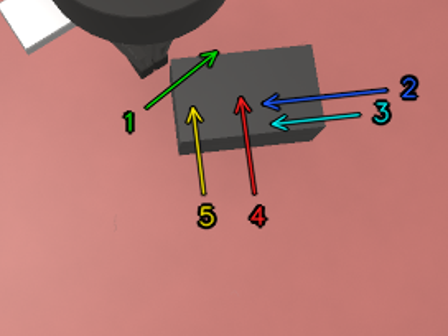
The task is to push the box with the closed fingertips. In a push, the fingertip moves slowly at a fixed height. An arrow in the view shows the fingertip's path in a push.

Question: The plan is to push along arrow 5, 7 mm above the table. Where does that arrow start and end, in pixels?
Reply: From (203, 193) to (192, 108)

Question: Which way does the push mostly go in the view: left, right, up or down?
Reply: up

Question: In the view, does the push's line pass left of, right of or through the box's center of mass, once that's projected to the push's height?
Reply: Left of it

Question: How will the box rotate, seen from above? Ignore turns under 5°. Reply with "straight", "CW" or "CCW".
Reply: CW
